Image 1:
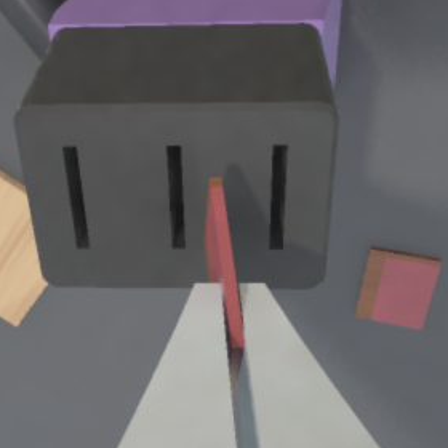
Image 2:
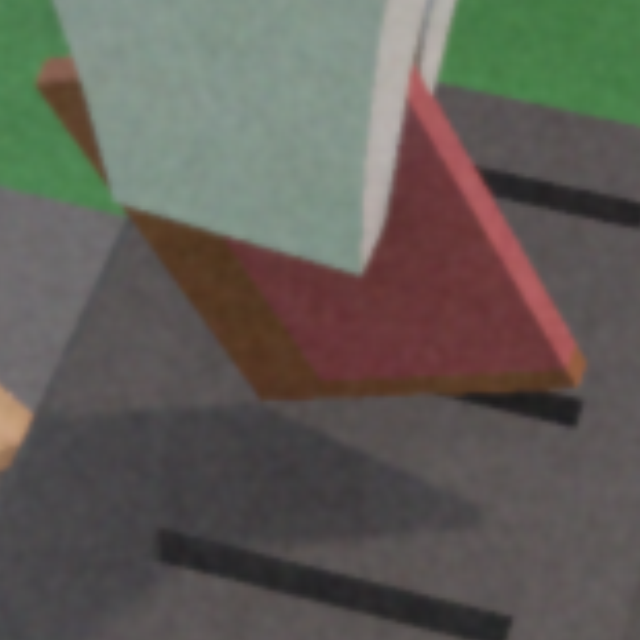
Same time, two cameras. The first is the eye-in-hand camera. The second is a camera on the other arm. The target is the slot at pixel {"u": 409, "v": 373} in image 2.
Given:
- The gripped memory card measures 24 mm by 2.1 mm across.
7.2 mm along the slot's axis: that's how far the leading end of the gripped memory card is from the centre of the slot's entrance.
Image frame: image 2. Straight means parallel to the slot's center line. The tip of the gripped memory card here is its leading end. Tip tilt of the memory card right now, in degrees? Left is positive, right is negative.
-27°

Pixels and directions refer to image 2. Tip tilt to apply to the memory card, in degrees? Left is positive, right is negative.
+27°

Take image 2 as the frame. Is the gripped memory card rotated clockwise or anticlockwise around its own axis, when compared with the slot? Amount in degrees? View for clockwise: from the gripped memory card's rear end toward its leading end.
Clockwise, 2 degrees

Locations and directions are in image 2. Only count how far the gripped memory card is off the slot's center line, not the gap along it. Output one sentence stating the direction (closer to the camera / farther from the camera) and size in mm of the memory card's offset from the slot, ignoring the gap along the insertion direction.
The memory card is 7.6 mm closer to the camera.

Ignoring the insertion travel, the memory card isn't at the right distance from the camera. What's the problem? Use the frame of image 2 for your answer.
It's too close to the camera.

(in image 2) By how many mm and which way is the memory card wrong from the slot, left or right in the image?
0.8 mm right

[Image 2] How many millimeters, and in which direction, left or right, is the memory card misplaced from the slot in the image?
0.8 mm, right
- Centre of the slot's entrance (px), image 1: (176, 199)
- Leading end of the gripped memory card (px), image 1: (211, 210)
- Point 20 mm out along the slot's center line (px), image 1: (169, 261)
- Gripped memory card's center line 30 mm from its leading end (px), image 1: (232, 361)
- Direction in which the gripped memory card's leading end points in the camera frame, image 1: [-0.09, -0.87, 0.48]
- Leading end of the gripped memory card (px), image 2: (419, 384)
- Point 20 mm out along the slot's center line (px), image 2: (429, 161)
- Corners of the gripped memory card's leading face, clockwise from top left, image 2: (271, 379), (587, 364), (578, 390), (262, 403)
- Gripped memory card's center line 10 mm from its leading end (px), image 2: (357, 288)
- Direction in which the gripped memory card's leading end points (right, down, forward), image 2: [0.46, 0.51, 0.72]
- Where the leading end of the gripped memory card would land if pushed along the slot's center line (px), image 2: (412, 455)
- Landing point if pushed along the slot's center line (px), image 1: (212, 190)
